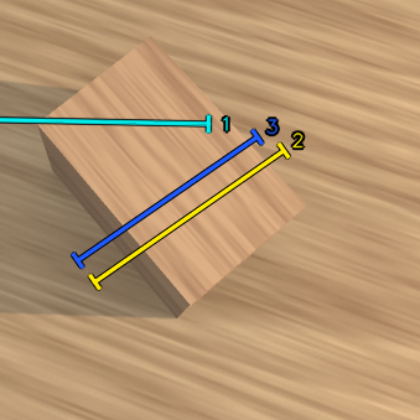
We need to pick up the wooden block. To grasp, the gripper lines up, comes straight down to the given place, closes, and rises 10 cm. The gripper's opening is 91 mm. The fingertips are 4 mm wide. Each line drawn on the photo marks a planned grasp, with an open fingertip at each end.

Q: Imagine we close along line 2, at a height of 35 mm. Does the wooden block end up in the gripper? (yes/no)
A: yes
